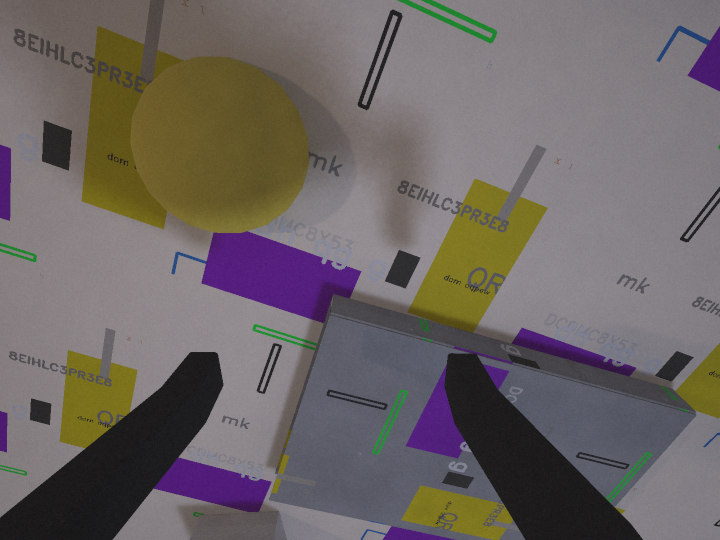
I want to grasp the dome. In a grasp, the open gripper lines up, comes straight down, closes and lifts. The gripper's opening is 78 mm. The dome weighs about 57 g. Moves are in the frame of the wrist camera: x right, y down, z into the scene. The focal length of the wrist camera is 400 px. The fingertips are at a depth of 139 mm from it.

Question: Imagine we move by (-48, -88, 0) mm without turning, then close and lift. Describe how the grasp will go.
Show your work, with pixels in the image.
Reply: Open fingertips: (81, 117) and (306, 117)
Their height above the table: 30 mm
Way in: clear.
The fingers overlap it by 5 mm from their tips.
They meet a corner or a slope.
That's too steep for friction to hold.
Answer: It slips out of the fingers as they lift.

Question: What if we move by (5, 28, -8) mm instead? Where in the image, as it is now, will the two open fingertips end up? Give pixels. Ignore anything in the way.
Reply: (227, 461) and (465, 462)

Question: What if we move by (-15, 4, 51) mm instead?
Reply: (227, 351) and (391, 352)
